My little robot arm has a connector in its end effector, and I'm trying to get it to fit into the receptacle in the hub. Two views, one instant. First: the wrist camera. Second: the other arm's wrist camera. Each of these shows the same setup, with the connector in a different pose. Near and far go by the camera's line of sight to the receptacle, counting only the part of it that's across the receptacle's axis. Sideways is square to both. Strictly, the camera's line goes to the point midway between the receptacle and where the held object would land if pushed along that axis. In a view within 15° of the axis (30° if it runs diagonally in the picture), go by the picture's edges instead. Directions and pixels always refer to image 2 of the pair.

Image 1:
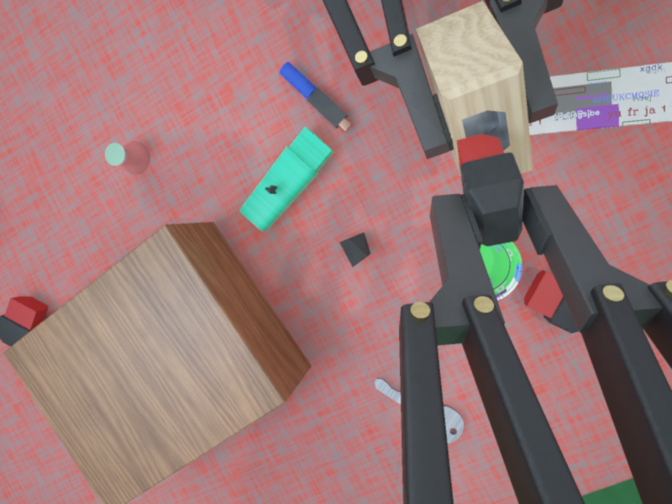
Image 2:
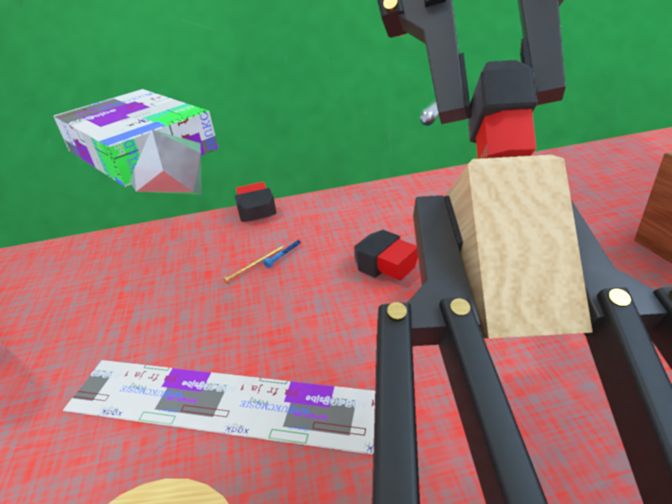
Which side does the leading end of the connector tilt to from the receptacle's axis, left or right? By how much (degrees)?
Left, 2°
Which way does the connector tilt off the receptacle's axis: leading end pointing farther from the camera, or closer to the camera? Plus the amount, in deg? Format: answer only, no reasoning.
Closer, 3°
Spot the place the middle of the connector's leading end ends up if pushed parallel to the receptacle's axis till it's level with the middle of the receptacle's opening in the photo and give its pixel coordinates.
[507, 183]

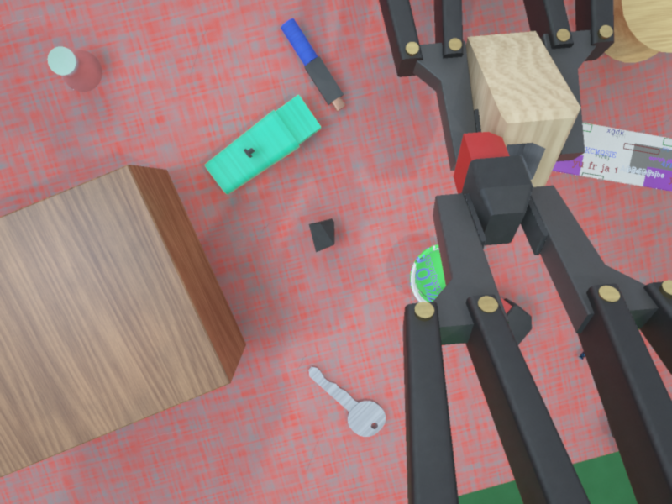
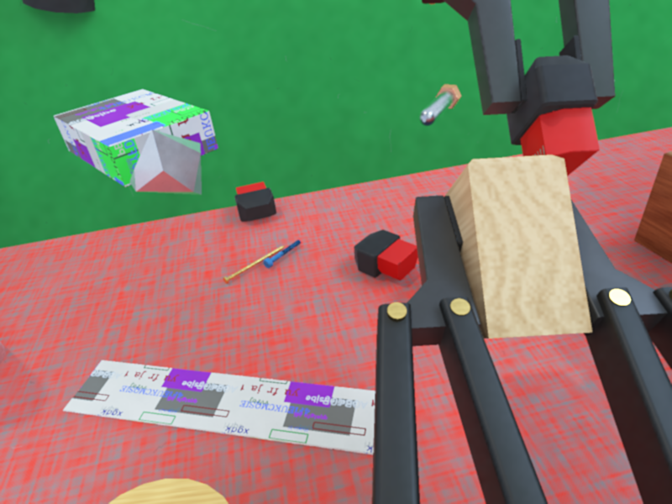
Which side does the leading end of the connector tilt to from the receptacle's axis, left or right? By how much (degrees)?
Right, 1°
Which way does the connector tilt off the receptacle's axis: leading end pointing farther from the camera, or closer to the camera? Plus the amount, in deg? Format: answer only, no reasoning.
Closer, 2°
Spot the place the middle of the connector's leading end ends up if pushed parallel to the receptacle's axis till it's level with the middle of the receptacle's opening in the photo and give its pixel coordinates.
[558, 169]

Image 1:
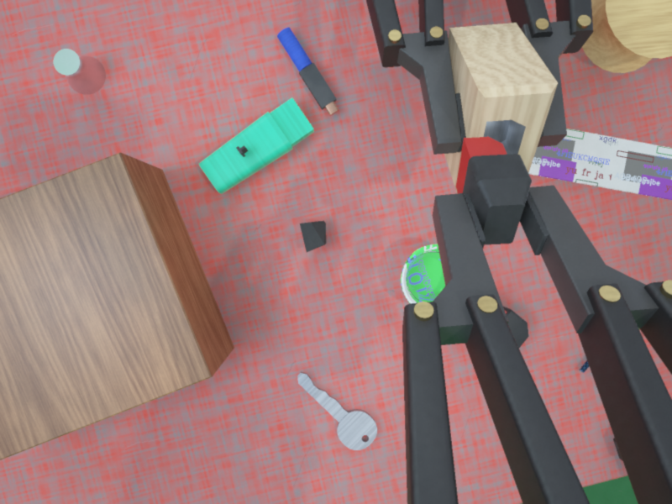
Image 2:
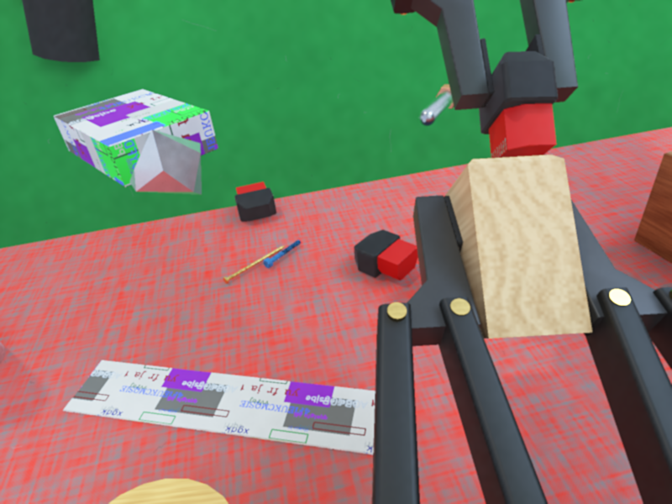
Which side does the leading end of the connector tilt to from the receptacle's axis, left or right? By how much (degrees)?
Left, 2°
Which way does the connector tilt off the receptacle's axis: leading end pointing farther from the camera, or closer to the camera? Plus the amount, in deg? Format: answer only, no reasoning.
Farther, 1°
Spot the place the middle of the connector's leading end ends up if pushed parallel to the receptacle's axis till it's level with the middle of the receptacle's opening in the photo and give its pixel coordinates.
[523, 180]

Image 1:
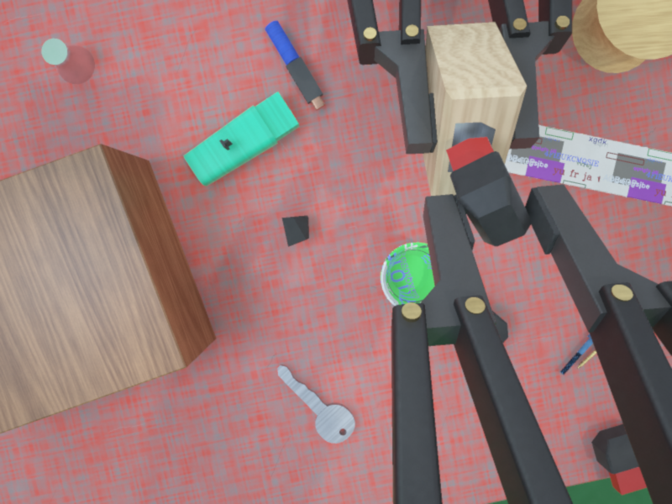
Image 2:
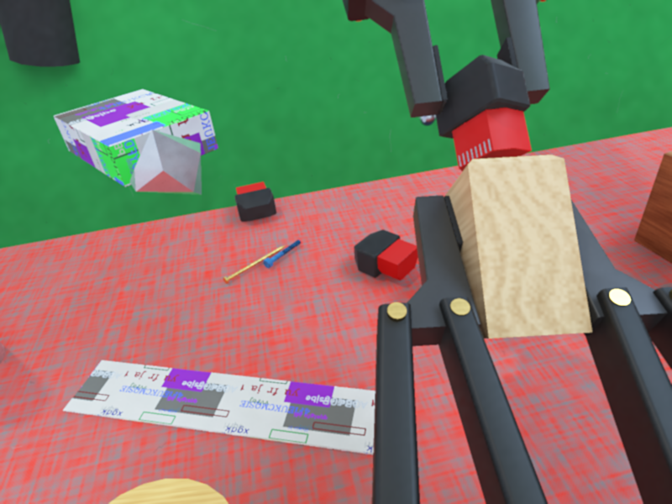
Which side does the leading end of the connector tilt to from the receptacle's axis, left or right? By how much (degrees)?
Right, 3°
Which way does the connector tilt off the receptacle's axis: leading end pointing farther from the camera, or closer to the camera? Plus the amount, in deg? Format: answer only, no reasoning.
Farther, 1°
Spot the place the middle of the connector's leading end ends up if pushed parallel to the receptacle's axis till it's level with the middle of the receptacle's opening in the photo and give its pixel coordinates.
[493, 181]

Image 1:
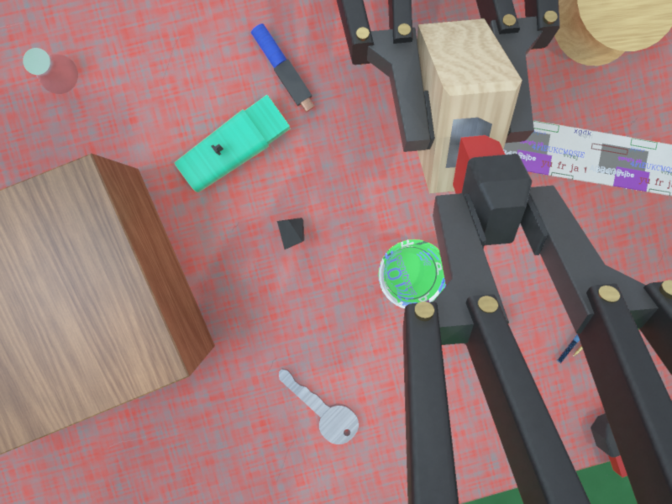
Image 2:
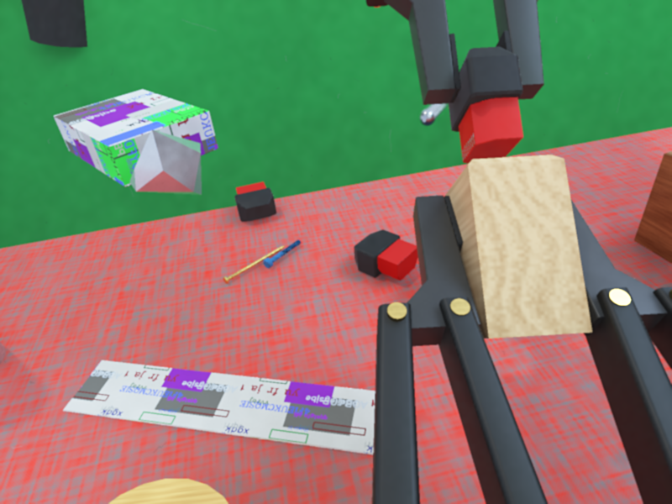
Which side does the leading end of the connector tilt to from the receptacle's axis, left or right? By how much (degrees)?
0°
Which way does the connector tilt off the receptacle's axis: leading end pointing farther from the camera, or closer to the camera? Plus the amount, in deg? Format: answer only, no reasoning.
0°
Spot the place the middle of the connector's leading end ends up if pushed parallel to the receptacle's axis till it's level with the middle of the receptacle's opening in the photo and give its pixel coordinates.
[493, 181]
